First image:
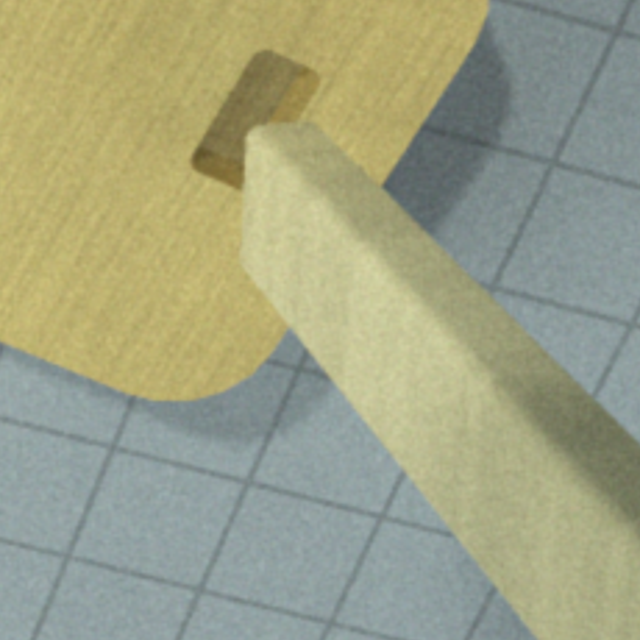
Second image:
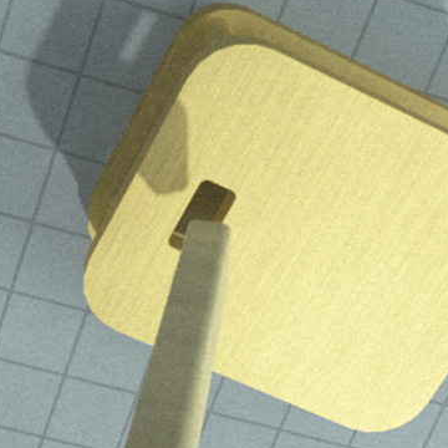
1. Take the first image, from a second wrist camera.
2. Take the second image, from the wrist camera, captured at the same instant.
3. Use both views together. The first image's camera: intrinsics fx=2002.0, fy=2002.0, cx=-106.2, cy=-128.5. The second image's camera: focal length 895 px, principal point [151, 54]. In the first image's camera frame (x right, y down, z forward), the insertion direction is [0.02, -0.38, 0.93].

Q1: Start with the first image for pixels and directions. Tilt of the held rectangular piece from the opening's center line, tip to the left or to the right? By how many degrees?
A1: left, 14°

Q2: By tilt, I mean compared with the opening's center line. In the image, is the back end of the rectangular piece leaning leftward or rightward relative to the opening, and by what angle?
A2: Rightward, 14°

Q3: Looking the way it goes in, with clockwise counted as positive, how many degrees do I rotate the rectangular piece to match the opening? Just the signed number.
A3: +25

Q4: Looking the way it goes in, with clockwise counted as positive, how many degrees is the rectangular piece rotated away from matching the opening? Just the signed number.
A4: -25

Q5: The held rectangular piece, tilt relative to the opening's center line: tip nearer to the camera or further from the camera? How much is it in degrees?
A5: further, 1°

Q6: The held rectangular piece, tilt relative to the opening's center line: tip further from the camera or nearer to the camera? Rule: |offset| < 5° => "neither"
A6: neither
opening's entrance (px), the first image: [254, 121]
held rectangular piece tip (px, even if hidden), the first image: [276, 192]
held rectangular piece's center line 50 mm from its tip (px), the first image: [610, 567]
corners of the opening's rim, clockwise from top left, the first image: [258, 45], [326, 75], [250, 195], [184, 166]
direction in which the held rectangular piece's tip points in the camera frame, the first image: [-0.21, -0.28, 0.94]
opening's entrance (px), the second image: [201, 219]
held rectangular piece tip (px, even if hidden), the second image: [208, 256]
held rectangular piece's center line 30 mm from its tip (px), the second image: [174, 401]
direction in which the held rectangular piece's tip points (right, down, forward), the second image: [0.19, -0.36, 0.91]
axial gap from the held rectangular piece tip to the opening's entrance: 1.18 cm
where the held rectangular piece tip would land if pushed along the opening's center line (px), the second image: [201, 219]
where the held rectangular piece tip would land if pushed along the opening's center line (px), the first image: [255, 121]

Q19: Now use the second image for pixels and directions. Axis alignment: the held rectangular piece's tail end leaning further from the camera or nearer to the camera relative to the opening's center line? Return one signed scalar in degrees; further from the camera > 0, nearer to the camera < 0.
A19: +2
